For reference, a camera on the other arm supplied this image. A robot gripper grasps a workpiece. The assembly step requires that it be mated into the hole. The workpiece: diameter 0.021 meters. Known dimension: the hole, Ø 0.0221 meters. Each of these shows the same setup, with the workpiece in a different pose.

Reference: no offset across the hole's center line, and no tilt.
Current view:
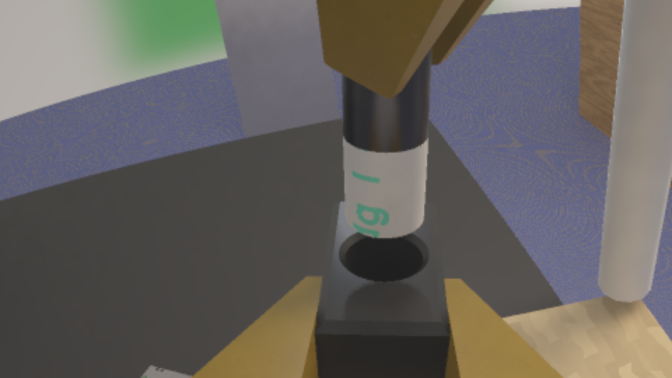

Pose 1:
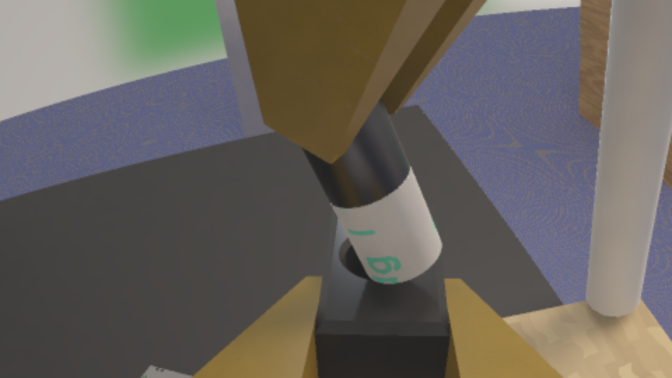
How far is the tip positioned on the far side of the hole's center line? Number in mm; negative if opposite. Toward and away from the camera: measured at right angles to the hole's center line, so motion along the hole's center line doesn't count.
-9.4
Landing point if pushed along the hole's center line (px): (402,274)

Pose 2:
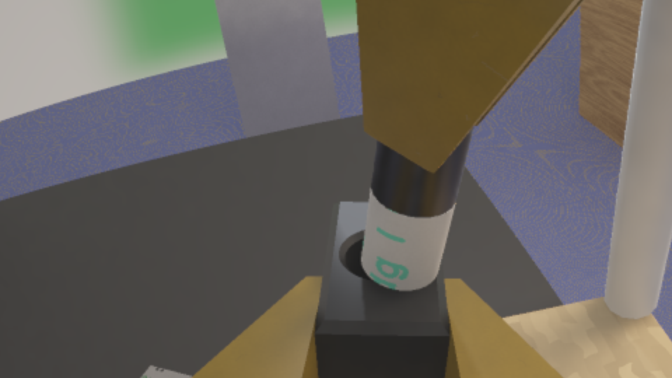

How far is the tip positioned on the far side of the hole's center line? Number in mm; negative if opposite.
-6.6
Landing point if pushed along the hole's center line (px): (399,267)

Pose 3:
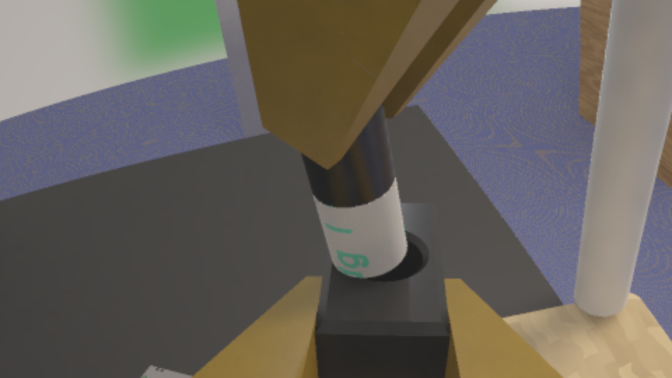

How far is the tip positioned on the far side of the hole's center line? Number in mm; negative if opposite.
-2.6
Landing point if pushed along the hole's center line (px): (369,258)

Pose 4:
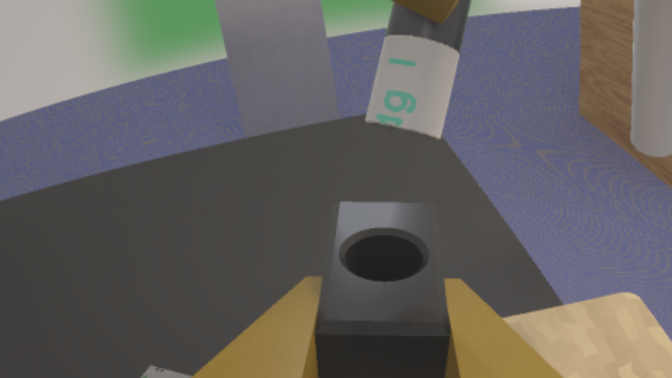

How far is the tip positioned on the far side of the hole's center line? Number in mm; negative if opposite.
14.8
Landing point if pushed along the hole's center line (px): (399,223)

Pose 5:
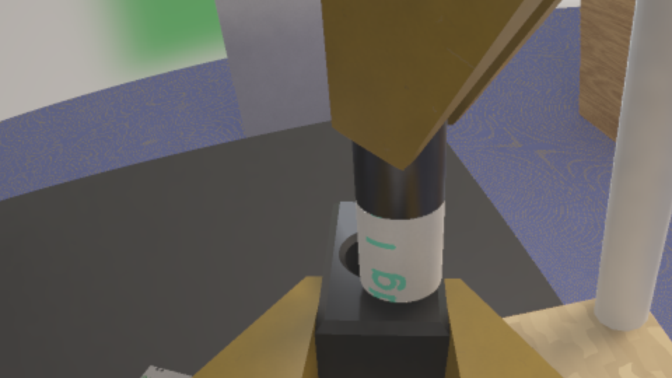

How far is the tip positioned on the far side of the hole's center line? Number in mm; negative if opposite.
-13.8
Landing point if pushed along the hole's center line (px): (400,284)

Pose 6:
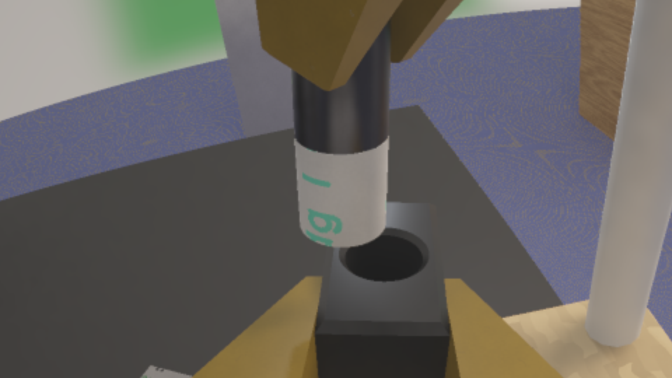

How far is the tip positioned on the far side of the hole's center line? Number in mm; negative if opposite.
-11.7
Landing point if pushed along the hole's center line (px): (344,279)

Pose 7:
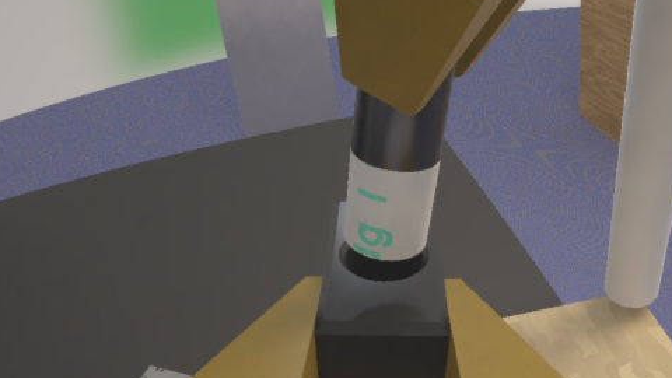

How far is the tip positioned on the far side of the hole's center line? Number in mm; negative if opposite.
-9.4
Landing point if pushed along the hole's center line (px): (384,273)
